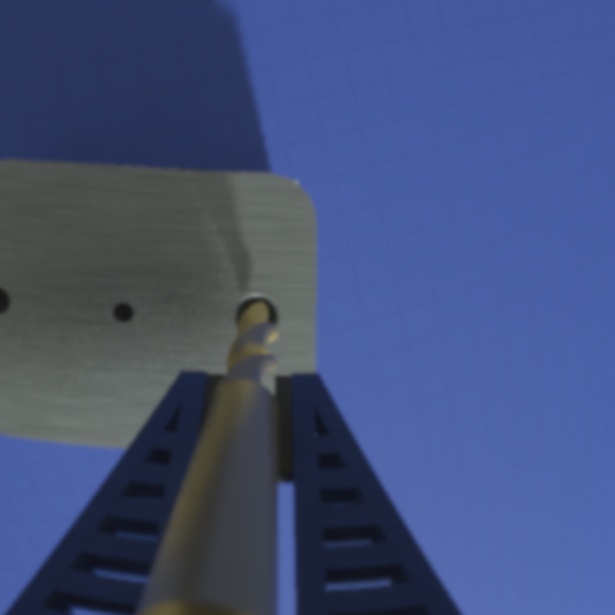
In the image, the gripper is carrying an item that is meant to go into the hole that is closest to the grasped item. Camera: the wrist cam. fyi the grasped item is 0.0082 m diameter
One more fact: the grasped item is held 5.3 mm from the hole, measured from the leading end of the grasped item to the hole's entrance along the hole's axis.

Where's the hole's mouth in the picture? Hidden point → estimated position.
[256, 316]

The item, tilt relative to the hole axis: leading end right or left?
Right

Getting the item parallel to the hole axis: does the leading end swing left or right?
Left

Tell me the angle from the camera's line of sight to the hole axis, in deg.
11

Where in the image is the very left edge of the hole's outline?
[235, 316]

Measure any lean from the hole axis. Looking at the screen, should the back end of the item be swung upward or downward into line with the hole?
upward

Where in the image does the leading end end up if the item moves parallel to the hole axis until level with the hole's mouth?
[256, 316]

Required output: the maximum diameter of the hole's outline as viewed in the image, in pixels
42

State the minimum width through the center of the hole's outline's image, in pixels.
40

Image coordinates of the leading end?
[259, 320]

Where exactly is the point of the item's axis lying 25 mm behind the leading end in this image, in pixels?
[254, 351]
